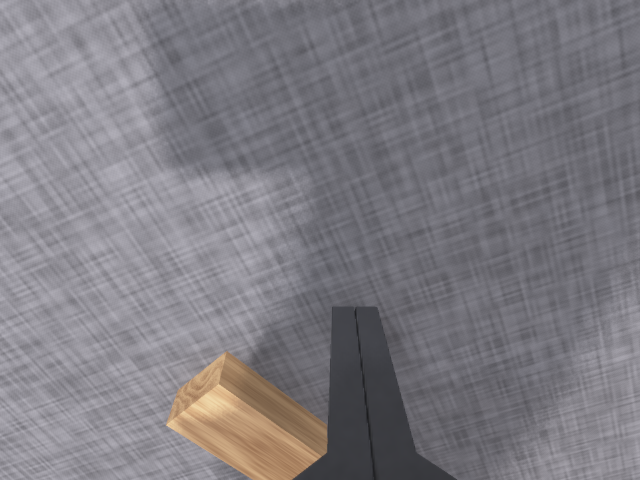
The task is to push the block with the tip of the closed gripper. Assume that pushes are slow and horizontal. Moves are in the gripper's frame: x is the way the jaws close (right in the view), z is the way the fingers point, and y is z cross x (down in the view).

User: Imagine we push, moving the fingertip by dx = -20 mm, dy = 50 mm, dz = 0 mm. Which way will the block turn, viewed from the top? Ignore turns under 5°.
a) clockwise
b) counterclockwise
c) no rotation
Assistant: a
